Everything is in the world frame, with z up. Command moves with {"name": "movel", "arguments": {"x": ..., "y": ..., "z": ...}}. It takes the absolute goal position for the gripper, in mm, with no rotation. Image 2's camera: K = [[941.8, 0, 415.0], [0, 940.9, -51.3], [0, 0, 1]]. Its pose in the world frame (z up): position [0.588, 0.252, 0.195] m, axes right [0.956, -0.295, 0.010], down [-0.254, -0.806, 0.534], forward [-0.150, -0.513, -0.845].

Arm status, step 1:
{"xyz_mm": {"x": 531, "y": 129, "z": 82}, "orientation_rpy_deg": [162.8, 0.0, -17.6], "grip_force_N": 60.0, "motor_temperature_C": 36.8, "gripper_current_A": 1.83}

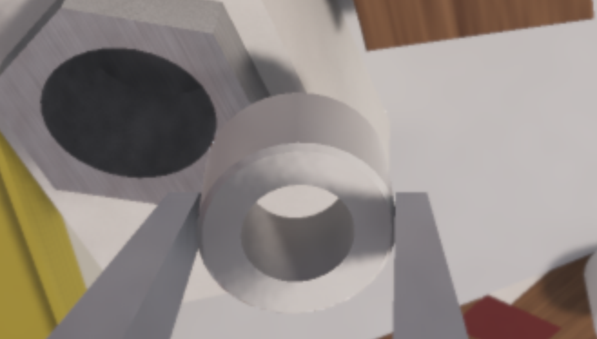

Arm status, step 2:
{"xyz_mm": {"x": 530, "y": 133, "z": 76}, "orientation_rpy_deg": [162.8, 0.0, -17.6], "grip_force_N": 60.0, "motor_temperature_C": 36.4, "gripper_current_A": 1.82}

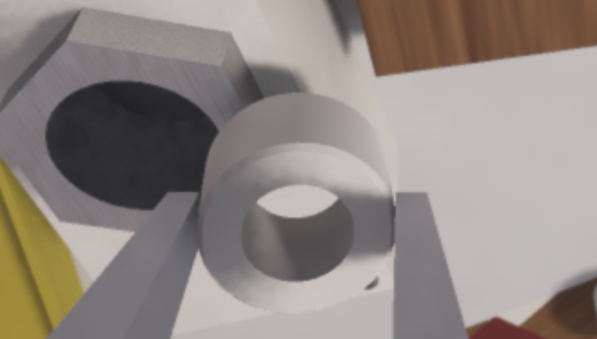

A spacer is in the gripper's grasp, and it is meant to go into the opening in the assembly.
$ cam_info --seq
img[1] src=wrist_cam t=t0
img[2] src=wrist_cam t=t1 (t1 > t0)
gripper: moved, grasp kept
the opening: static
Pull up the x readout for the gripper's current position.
530 mm
